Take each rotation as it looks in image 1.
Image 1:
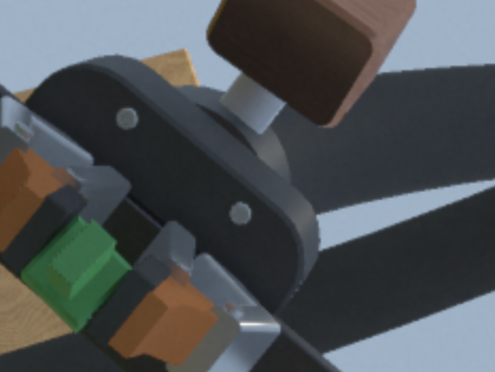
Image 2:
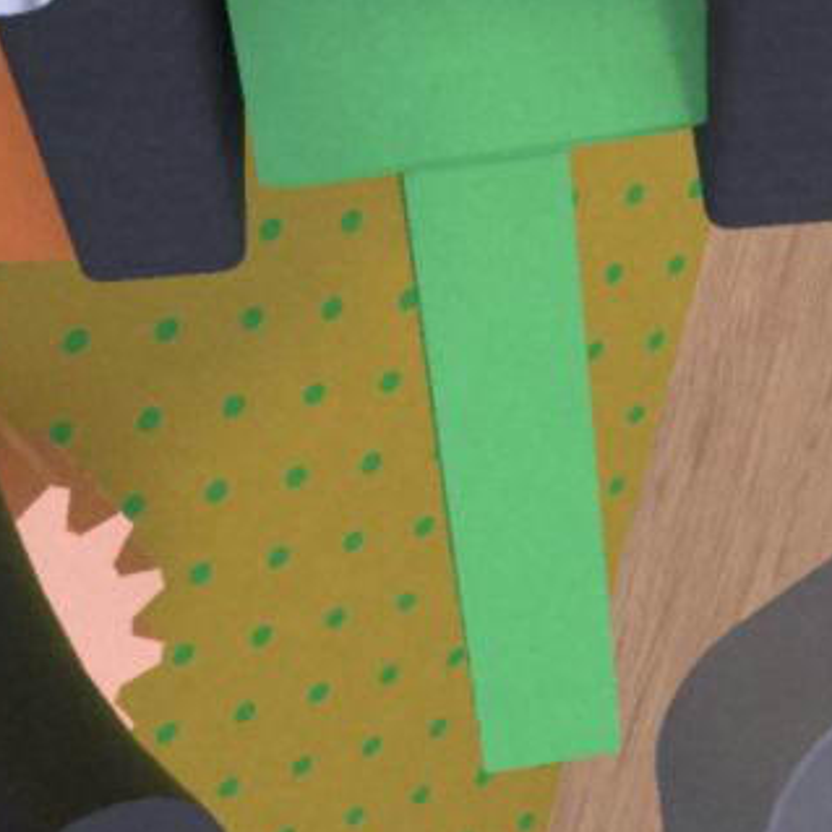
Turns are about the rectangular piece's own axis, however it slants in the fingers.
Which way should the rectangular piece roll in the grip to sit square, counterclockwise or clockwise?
Counterclockwise
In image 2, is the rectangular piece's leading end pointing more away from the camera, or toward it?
Away
